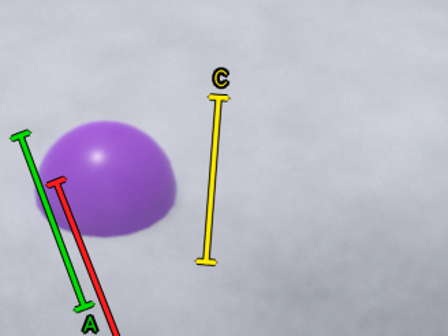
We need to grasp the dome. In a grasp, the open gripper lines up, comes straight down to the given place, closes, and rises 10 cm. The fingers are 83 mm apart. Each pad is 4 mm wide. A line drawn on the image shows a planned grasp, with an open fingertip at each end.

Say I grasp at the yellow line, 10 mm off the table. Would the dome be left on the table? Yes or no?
Yes
